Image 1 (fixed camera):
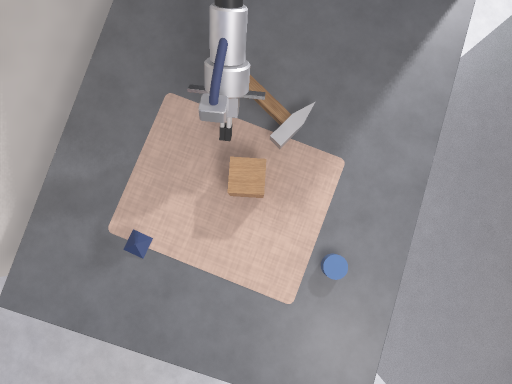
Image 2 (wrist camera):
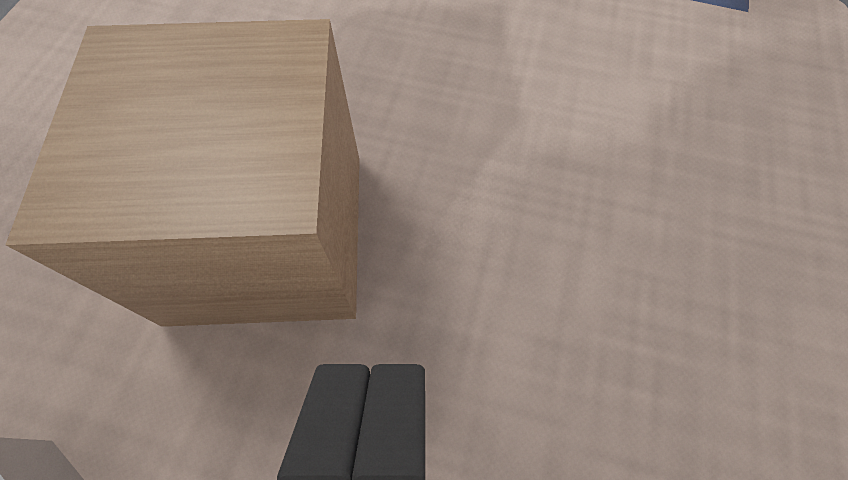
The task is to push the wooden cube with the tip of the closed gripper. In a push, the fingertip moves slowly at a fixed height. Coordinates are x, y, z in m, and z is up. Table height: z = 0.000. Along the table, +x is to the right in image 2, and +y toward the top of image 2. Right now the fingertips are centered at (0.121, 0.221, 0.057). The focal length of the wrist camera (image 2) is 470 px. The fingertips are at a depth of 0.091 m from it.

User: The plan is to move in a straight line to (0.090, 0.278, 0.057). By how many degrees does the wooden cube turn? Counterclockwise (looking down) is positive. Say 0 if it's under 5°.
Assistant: 9
